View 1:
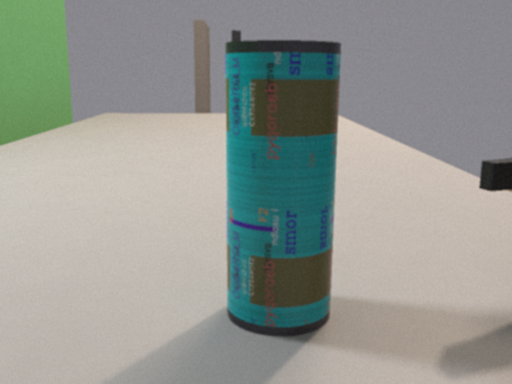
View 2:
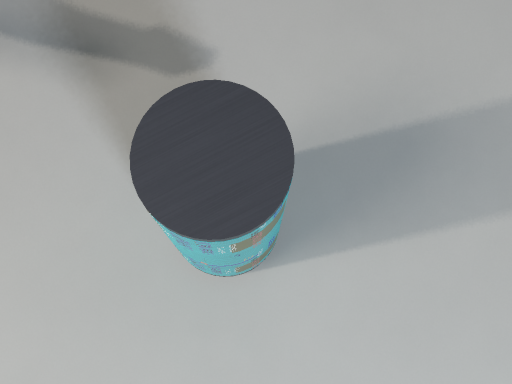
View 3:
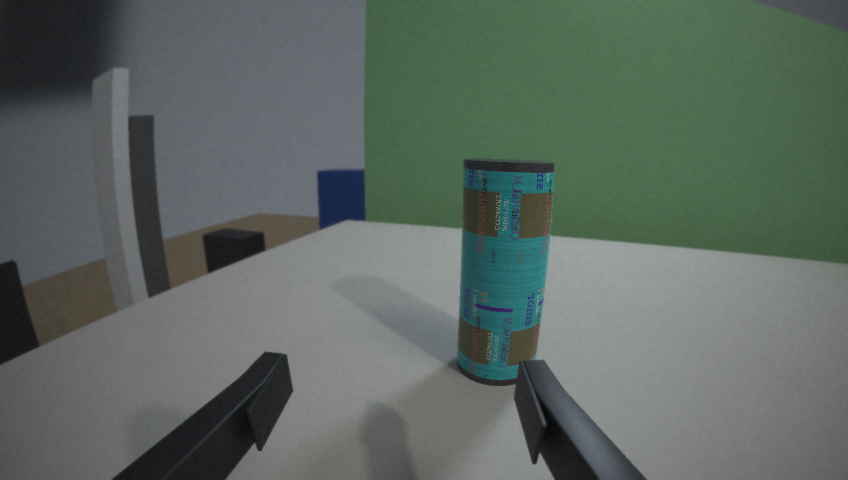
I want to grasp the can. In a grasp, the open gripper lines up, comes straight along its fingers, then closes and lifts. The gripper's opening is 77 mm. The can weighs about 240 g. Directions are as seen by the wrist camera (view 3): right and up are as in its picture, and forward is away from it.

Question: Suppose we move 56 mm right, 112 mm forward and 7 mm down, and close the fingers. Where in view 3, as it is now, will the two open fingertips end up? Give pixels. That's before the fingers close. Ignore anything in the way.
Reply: (440, 325) and (559, 324)

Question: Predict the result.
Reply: It's held firmly, and lifts cleanly.

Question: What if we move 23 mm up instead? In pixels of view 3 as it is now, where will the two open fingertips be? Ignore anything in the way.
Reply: (286, 308) and (519, 314)

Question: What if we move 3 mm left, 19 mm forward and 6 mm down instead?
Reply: (299, 370) and (495, 377)

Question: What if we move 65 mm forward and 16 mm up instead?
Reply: (332, 299) and (486, 302)

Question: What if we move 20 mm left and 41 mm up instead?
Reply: (233, 254) and (459, 258)

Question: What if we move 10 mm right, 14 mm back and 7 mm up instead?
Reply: (303, 368) and (558, 372)

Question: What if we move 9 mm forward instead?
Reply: (298, 364) and (510, 371)

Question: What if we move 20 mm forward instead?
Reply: (307, 356) and (504, 361)

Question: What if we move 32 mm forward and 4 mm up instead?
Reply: (315, 339) and (499, 344)
